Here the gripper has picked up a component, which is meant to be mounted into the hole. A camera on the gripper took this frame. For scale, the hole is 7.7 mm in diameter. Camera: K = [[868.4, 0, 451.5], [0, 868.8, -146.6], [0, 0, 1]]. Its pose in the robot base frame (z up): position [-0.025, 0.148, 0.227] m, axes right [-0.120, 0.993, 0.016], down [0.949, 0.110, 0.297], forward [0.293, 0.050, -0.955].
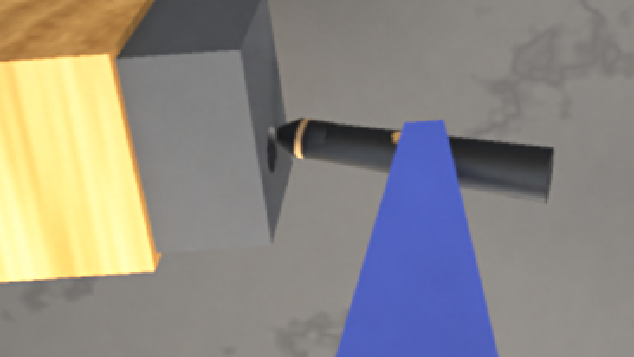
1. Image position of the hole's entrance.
[272, 149]

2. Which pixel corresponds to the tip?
[279, 134]

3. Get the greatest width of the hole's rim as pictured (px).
44

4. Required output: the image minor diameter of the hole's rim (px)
9

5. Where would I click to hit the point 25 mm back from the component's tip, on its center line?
[407, 153]

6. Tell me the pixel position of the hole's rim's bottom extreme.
[272, 171]

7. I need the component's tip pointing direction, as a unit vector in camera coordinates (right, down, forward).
[-0.97, -0.07, 0.22]

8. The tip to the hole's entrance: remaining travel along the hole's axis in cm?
0.05 cm

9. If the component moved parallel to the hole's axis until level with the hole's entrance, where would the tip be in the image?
[276, 134]

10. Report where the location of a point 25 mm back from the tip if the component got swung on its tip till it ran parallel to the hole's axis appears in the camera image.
[412, 124]

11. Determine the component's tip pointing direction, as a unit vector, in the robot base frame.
[0.12, -0.96, -0.25]

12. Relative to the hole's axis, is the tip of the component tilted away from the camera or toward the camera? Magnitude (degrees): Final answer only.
9 degrees away

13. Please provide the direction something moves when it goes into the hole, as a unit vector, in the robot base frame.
[0.19, -0.98, 0.00]

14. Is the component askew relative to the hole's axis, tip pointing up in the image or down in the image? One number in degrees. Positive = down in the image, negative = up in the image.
-11

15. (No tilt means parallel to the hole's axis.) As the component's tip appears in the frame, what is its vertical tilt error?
Tip tilted up
